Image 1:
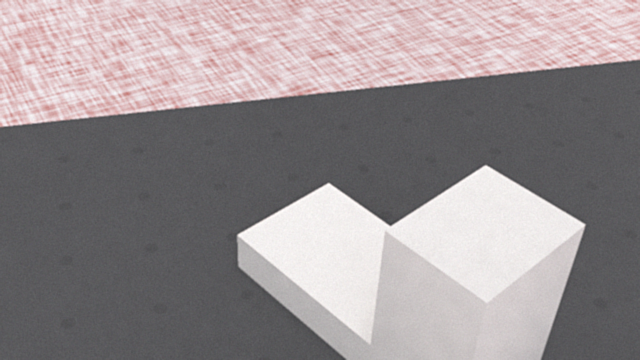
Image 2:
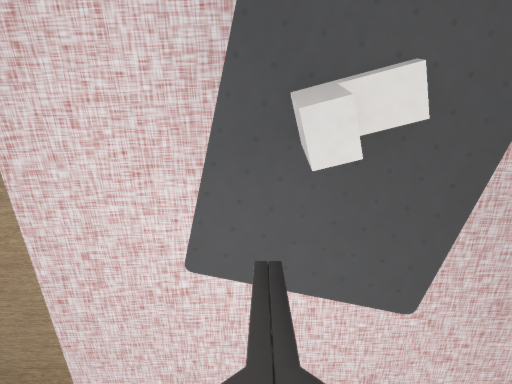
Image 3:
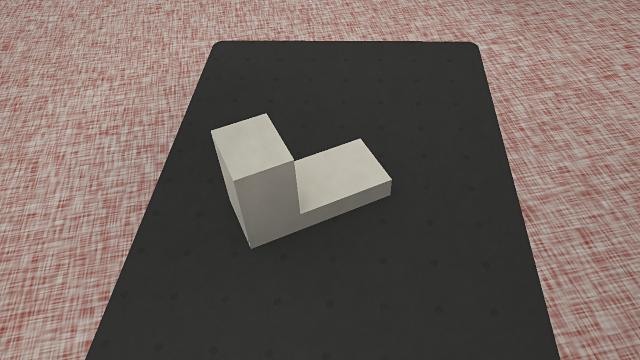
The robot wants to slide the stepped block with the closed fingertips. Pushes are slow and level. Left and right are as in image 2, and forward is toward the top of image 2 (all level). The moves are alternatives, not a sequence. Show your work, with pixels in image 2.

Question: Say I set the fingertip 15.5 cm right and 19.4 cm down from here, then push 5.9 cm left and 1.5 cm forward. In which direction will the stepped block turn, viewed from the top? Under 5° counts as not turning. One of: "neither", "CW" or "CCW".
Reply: Center of mass: [342, 115]
Path: [436, 135] to [371, 118]
Looking along the push, its line passes 0.1 cm right of the center of mass.
The fingertip meets that side 61° from head-on, so it slides along it, and the force ends up right of the center of mass.
That turns it counterclockwise.
Answer: CCW

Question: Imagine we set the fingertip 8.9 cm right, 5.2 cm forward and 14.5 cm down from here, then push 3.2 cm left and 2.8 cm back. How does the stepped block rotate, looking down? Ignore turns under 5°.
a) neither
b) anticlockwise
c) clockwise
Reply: Center of mass: [342, 115]
Path: [389, 82] to [340, 121]
Looking along the push, its line passes 0.7 cm right of the center of mass.
Pushing on the right turns it counterclockwise.
Answer: b
